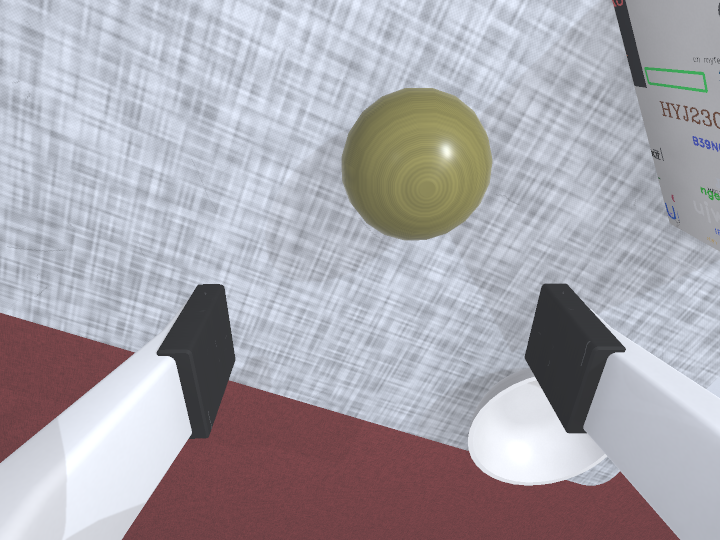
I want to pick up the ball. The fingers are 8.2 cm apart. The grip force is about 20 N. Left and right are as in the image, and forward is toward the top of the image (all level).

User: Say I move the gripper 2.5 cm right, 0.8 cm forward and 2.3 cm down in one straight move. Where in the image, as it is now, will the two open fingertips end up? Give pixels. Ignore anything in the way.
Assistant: (327, 259) and (588, 258)

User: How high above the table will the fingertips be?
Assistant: 8.8 cm

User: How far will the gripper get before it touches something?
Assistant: All the way
